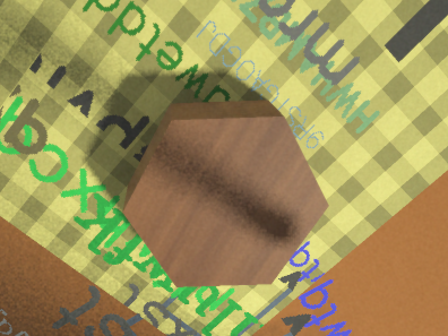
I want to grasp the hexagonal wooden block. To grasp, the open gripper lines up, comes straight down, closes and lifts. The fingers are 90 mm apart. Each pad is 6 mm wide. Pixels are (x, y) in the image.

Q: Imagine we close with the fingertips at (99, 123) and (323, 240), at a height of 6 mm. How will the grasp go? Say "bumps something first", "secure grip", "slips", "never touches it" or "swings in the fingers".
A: secure grip
